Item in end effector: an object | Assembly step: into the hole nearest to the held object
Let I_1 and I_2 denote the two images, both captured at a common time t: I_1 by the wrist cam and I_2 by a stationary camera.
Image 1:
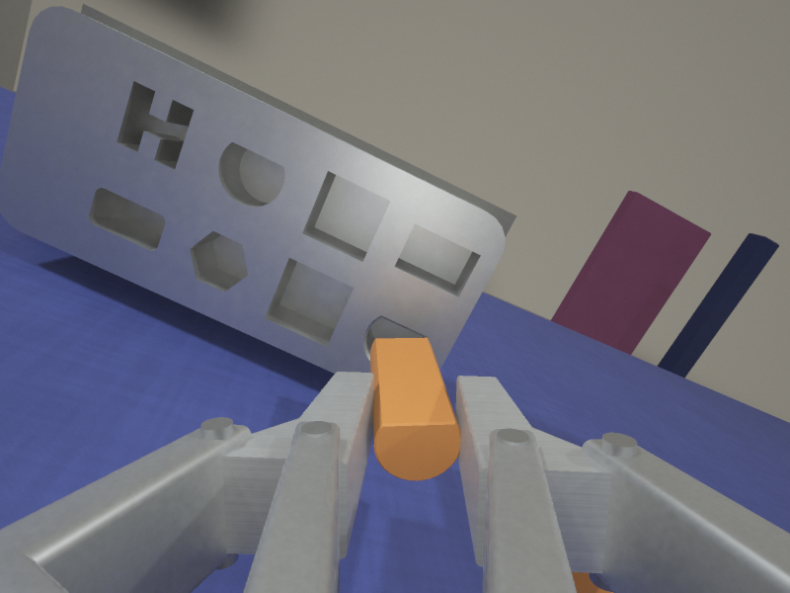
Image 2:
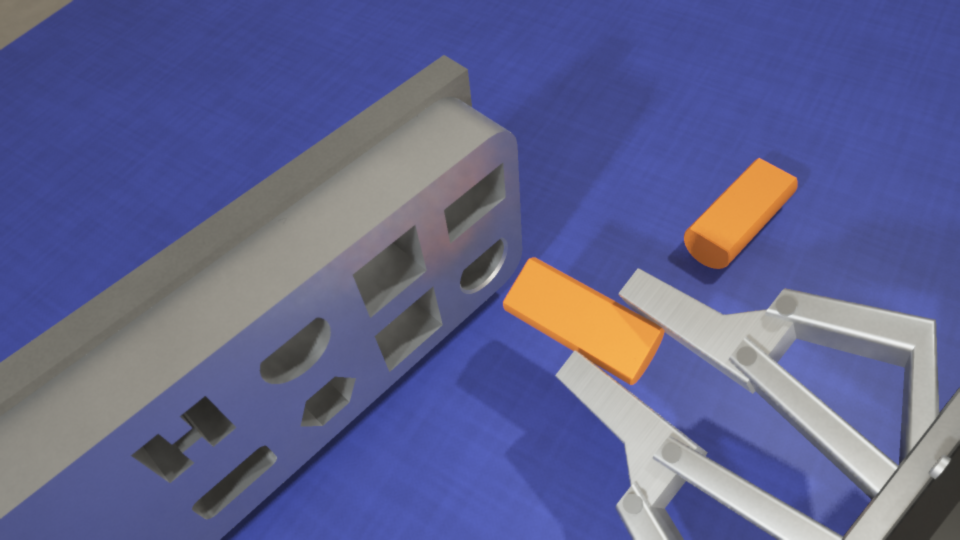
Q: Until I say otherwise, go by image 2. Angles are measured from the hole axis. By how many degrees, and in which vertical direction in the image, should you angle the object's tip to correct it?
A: 7.1° up
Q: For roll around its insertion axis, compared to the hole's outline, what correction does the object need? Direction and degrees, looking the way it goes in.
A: Clockwise 24.5°
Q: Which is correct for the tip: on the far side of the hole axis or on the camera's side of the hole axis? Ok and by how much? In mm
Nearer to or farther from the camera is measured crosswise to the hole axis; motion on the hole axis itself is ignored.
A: Camera's side, 2.2 mm
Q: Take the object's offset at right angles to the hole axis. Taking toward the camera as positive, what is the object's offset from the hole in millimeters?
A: 2.2 mm
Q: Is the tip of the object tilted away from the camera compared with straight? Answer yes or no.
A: no
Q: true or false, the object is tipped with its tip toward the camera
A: true
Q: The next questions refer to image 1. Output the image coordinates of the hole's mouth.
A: (395,343)
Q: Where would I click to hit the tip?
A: (401,353)
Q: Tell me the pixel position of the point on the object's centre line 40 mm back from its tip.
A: (417,439)
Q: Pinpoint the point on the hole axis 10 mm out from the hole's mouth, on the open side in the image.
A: (393,355)
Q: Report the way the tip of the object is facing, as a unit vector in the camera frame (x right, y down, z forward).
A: [-0.07, -0.32, 0.95]
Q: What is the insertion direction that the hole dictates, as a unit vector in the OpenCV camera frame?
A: [0.05, -0.26, 0.96]
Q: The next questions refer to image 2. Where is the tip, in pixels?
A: (520,283)
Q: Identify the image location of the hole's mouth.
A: (484,266)
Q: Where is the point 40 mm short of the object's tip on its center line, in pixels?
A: (641,353)
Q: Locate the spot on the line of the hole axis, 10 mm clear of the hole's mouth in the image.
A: (508,284)
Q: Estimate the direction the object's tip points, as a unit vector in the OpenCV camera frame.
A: [-0.80, -0.46, 0.39]
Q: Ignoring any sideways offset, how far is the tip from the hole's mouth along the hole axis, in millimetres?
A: 13.8 mm
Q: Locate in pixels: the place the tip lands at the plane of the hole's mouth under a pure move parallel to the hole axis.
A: (486,258)
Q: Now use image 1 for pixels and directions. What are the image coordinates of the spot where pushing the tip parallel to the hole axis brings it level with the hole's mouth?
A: (402,337)
